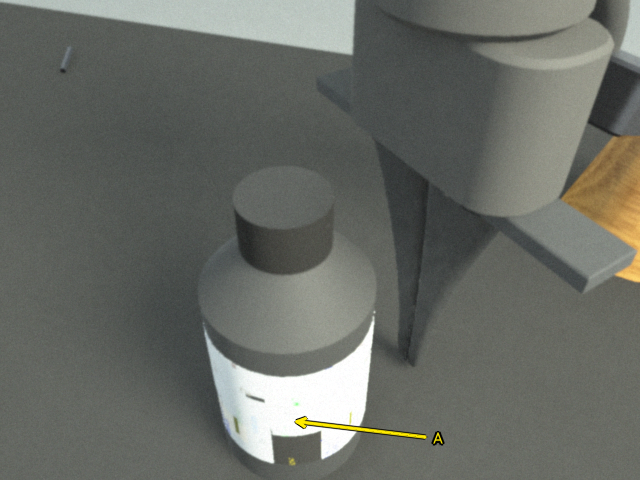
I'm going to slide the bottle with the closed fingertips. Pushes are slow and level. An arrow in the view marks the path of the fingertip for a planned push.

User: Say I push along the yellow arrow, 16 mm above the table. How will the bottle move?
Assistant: It slides along, and stays upright.
